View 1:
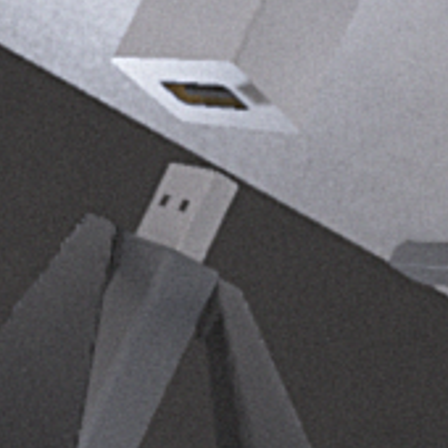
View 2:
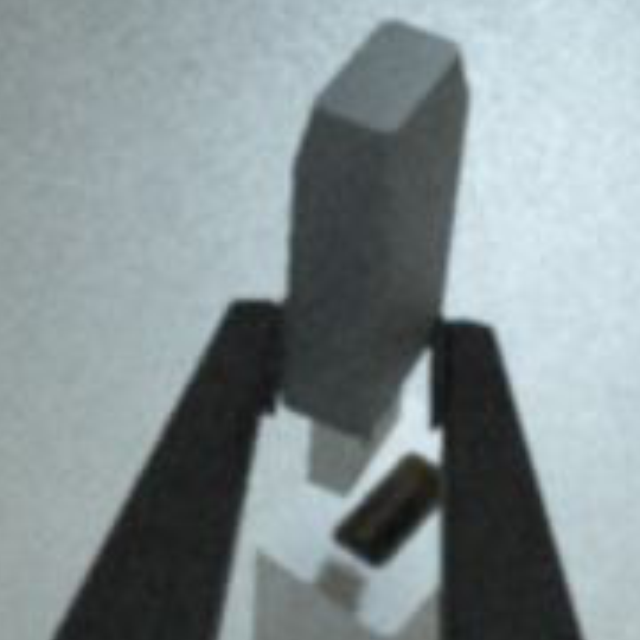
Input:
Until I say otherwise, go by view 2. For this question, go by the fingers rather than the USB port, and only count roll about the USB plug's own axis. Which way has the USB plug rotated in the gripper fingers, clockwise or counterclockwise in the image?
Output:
Clockwise

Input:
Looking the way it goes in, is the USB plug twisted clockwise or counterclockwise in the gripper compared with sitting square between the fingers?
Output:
It's twisted clockwise in the gripper.

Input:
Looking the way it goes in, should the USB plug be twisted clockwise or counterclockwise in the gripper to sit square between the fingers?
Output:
It should be twisted counterclockwise in the gripper.

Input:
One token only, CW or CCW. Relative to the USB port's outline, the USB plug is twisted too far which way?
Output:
CCW

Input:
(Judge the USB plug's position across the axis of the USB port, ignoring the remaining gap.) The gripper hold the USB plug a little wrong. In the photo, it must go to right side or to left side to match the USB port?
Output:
Right side

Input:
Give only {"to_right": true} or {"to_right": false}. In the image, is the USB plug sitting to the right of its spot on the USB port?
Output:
{"to_right": false}

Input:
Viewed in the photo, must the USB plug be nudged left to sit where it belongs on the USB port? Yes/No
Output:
No

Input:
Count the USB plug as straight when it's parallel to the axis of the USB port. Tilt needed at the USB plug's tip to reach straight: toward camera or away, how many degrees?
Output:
Away, 5°
